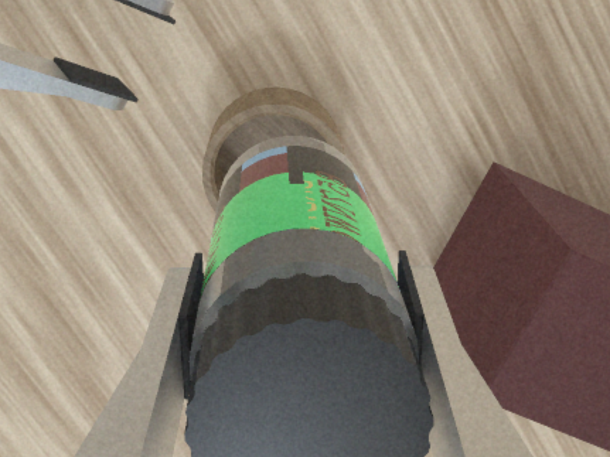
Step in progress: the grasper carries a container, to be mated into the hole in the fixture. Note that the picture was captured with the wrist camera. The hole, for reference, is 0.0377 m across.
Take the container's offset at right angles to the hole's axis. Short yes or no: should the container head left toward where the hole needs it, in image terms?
Yes
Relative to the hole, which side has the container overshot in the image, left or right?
Right
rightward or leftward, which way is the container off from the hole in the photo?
rightward
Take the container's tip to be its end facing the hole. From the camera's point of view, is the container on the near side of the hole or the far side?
The near side.
